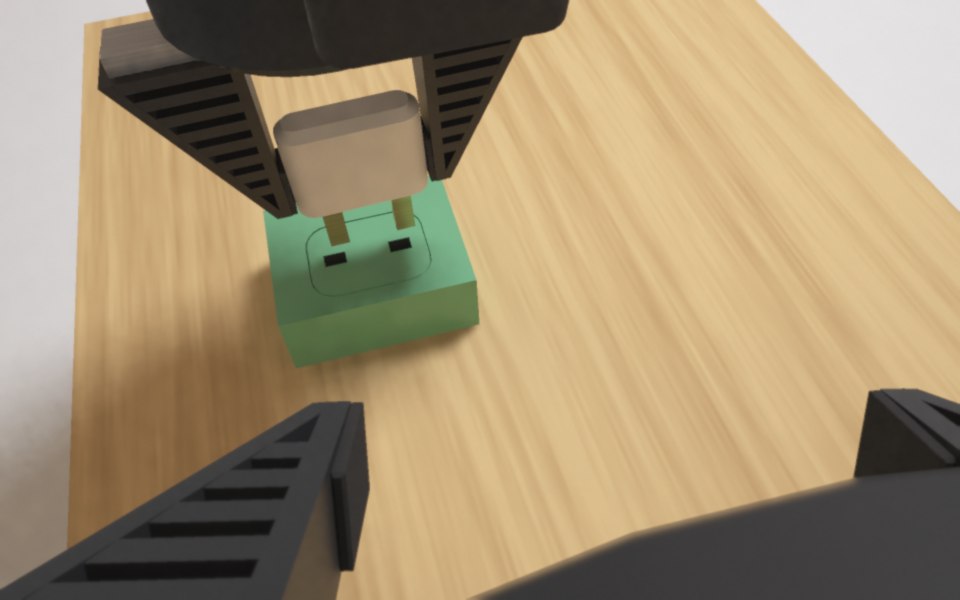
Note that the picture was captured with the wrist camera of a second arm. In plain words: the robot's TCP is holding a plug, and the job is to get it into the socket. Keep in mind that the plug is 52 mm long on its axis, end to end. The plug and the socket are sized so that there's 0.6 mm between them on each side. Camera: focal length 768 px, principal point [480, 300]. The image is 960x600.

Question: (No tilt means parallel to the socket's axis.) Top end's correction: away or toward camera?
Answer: away
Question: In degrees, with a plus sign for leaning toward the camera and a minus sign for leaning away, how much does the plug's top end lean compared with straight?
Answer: +2°
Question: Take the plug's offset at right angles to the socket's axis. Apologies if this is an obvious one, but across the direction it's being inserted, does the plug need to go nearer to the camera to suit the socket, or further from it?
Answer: nearer
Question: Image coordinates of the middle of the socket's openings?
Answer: [367, 251]
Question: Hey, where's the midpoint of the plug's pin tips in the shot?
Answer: [372, 232]
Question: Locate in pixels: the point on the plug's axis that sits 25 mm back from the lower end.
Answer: [360, 179]
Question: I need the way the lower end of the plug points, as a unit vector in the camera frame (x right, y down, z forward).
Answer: [0.03, 0.58, 0.82]
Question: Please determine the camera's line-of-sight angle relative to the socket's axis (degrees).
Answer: 42 deg
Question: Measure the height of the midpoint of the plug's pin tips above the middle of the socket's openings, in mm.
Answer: 6 mm
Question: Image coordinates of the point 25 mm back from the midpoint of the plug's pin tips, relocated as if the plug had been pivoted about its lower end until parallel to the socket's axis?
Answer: [360, 177]
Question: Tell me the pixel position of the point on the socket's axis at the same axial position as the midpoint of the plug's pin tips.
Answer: [364, 240]
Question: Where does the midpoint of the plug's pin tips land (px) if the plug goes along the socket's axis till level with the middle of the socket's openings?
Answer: [375, 244]
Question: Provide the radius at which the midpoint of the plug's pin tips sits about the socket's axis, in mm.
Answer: 4 mm
